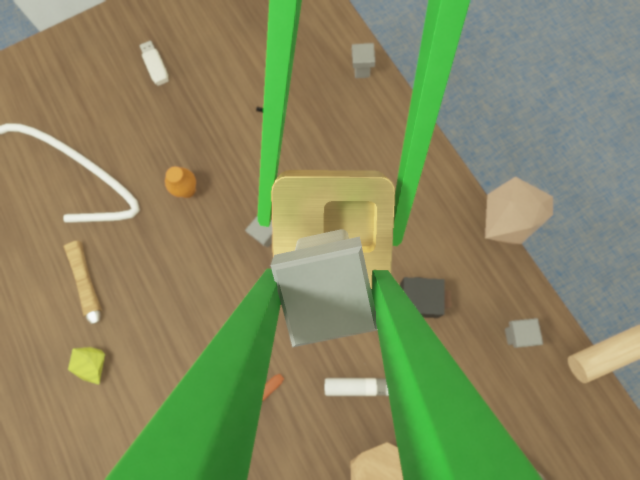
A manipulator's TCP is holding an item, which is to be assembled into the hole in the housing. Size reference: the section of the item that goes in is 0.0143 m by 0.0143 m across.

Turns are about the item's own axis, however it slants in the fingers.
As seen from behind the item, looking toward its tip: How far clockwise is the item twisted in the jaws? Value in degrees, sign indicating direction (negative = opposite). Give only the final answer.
-13
